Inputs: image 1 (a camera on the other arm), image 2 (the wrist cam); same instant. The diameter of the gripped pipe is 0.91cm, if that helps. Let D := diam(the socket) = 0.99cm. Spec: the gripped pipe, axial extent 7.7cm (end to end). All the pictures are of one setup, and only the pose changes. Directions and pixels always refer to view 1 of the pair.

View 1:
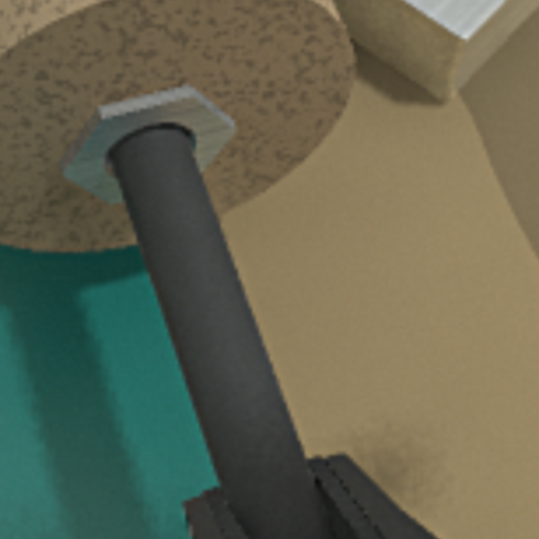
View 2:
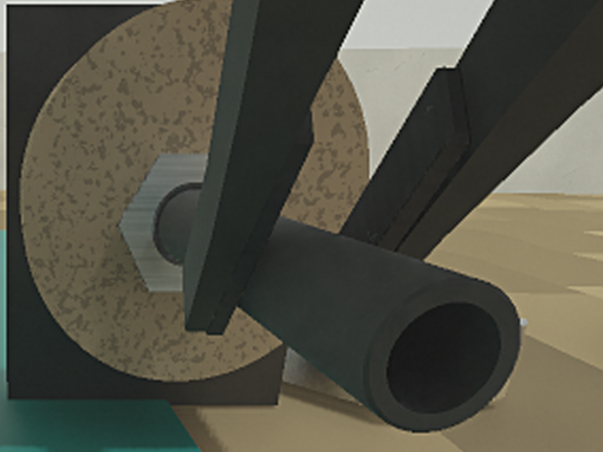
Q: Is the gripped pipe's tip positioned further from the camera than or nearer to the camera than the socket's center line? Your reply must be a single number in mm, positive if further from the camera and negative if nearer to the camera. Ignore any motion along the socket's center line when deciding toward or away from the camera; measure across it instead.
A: 0.0
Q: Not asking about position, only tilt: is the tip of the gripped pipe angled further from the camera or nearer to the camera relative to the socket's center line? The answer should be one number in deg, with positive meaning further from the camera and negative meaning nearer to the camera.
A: 0
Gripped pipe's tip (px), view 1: [150, 153]
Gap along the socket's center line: 0.1 mm

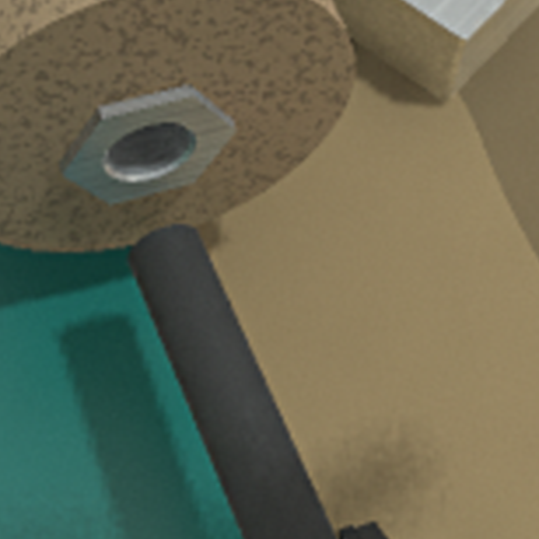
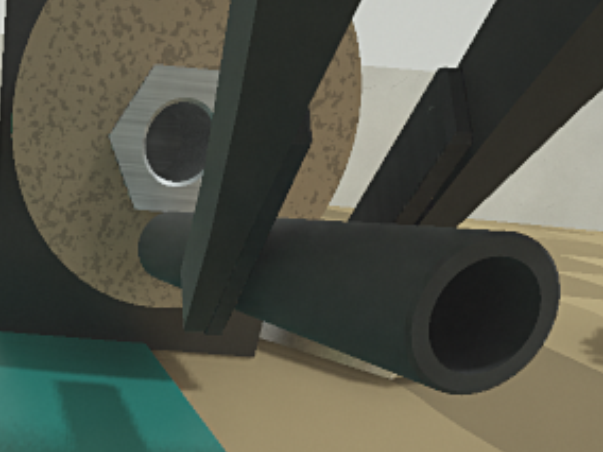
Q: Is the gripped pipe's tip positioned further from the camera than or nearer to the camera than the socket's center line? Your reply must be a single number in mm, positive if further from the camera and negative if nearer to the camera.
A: 12.6
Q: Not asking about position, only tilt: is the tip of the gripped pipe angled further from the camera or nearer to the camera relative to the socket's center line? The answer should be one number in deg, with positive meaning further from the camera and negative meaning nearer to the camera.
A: 4
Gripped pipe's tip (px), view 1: [163, 248]
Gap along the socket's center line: 5.3 mm

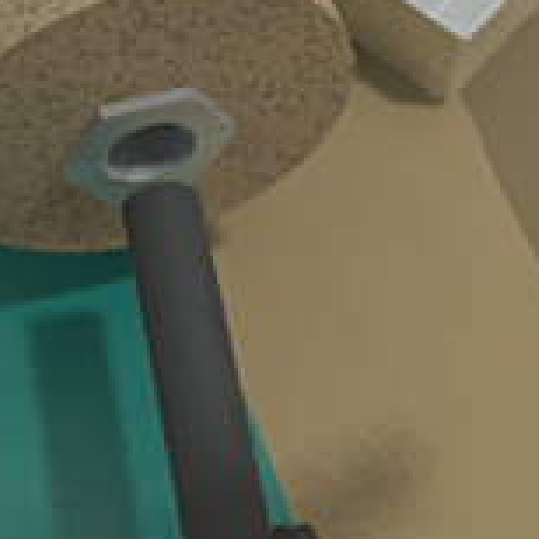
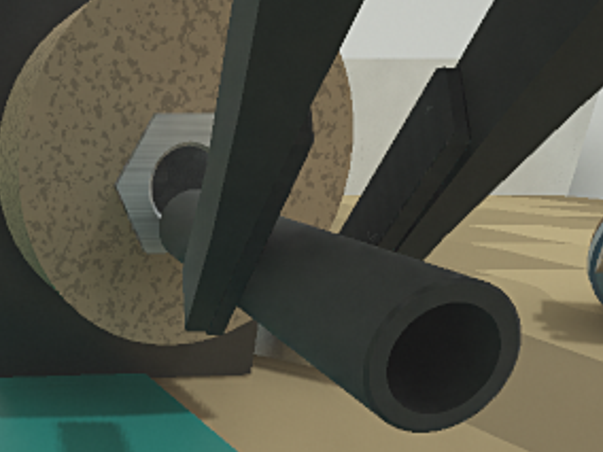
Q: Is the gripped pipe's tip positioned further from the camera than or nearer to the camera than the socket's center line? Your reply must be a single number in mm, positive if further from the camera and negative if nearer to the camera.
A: 4.8
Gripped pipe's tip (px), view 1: [161, 203]
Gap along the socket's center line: 3.8 mm
